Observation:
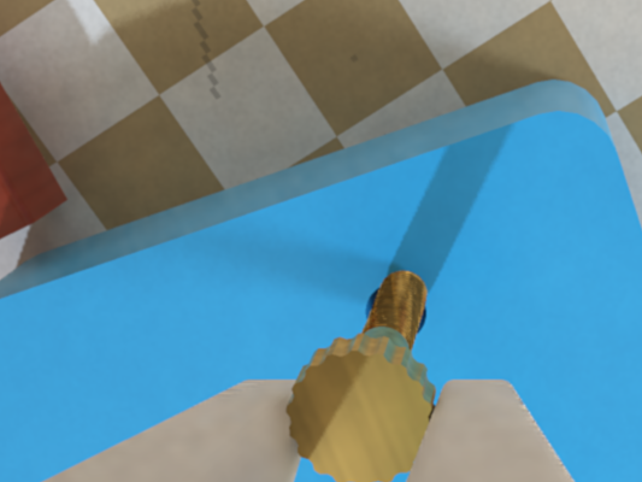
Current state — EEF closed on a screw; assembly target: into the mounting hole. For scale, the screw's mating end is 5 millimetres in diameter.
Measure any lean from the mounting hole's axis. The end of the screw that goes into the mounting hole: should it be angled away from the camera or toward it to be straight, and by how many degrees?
Away from the camera, 3°
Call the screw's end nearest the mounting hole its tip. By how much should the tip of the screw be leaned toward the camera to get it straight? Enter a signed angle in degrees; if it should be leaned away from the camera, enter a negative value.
-3°
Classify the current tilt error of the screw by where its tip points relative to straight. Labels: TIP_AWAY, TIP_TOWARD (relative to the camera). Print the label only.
TIP_TOWARD
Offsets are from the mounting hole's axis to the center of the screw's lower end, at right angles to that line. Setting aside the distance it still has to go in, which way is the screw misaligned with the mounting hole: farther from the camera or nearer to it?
Nearer
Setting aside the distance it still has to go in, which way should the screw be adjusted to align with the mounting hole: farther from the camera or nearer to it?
Farther
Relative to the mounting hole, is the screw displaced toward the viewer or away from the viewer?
Toward the viewer
